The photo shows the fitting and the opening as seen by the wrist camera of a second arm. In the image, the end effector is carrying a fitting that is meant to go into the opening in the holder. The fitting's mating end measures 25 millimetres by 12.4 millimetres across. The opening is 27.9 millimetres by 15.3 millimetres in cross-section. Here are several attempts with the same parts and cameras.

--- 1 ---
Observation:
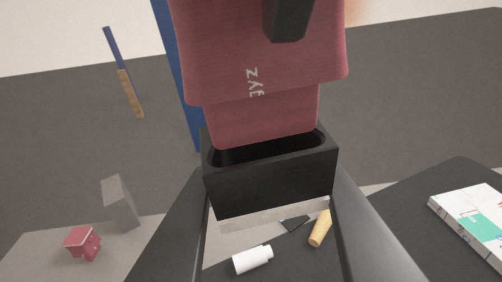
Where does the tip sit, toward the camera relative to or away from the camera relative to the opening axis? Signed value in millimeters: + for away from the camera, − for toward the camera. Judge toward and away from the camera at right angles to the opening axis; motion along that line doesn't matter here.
0.0
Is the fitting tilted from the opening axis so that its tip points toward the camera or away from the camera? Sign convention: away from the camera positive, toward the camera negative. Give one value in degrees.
0
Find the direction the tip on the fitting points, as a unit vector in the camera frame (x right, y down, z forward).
[0.11, 0.77, 0.63]

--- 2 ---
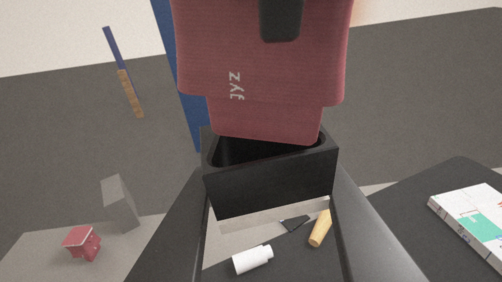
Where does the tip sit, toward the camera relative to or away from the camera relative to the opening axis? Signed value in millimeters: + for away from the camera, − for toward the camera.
0.2
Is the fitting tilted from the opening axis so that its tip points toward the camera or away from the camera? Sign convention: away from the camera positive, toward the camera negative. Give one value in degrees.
4
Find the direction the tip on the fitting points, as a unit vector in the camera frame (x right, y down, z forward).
[0.03, 0.73, 0.68]

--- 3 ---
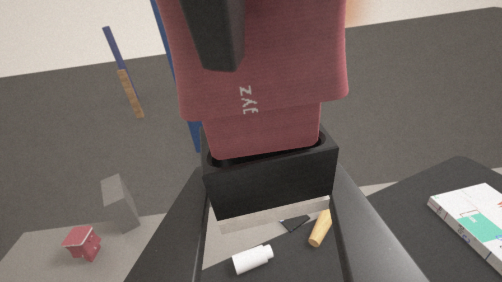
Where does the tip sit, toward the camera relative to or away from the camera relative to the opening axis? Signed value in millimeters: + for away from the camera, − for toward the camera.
-2.3
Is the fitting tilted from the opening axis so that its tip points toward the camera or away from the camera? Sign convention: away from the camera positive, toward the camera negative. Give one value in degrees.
0
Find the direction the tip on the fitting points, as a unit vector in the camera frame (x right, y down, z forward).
[0.11, 0.77, 0.63]

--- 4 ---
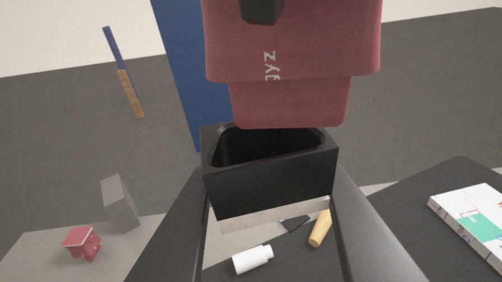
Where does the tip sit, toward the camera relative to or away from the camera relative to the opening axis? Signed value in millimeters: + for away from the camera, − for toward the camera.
1.7
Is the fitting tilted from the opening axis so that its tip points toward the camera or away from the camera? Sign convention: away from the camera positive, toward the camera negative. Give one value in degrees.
2
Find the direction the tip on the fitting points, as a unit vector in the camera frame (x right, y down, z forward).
[0.10, 0.75, 0.65]

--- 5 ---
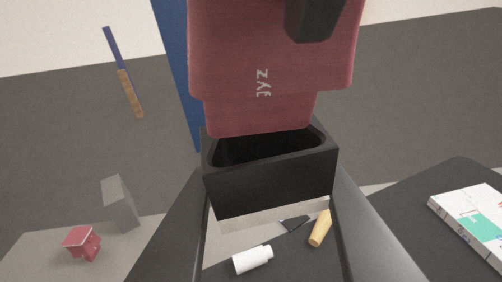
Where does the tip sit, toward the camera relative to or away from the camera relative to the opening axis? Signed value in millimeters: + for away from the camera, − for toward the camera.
1.8
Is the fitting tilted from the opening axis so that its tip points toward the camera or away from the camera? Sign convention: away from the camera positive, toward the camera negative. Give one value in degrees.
6
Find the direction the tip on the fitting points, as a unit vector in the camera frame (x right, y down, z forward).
[-0.03, 0.71, 0.71]
